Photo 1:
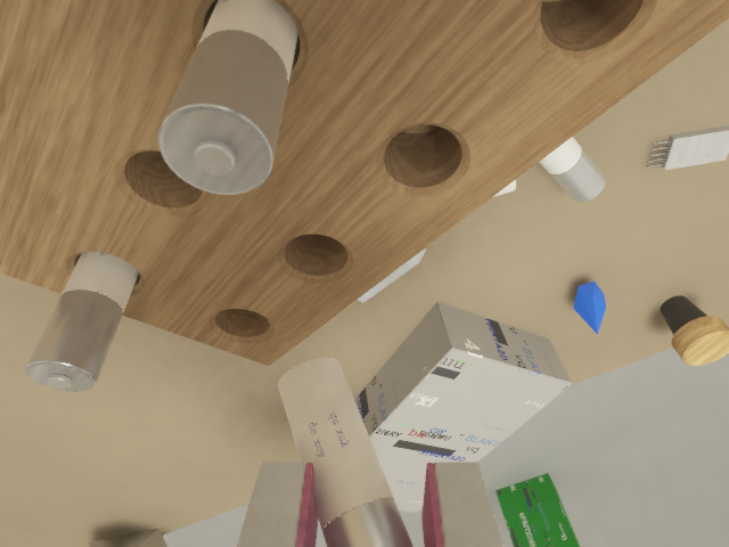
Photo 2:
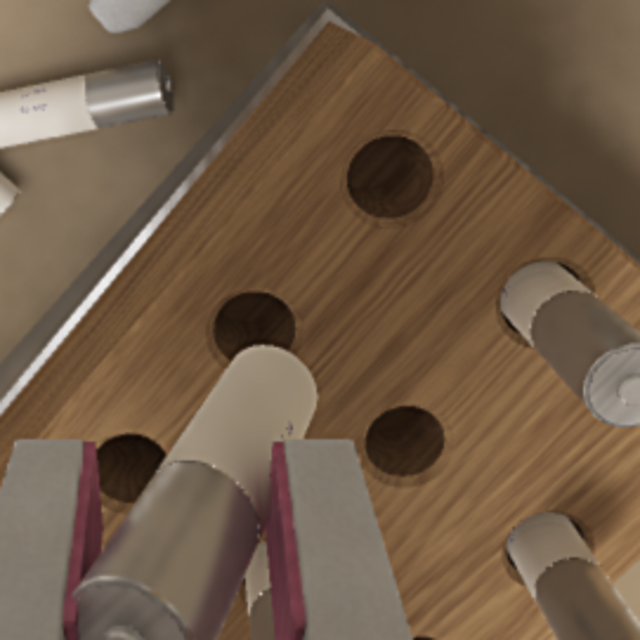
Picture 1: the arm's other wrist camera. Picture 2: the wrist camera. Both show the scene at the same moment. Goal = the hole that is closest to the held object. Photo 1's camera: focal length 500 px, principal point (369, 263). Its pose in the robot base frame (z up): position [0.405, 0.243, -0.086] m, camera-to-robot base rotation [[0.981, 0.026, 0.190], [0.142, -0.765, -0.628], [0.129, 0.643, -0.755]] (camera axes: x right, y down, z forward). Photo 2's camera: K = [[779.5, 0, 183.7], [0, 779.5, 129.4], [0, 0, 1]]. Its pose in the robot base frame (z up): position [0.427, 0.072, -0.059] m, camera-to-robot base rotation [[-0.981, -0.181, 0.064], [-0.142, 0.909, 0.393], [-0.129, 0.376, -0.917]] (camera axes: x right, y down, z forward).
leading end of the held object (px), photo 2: (271, 387)
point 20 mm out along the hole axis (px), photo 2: (265, 391)
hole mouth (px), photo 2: (255, 333)
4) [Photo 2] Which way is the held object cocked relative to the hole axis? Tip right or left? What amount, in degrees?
right, 21°
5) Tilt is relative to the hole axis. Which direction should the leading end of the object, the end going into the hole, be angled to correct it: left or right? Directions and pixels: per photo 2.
left
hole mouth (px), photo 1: (315, 260)
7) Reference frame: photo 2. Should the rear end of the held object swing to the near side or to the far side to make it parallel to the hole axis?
far side
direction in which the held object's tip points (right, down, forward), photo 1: [-0.37, -0.72, 0.59]
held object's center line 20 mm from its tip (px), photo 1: (339, 460)
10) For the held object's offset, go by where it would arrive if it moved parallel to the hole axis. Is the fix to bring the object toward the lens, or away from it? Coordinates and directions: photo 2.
Away from the lens, 6 mm.
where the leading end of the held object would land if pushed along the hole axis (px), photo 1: (317, 274)
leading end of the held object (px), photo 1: (309, 374)
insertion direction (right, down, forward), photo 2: [0.00, -0.22, 0.97]
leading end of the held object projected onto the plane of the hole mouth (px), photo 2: (255, 305)
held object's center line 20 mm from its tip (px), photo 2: (230, 463)
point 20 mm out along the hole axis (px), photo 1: (309, 328)
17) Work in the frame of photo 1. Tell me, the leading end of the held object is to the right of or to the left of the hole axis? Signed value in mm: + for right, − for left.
1
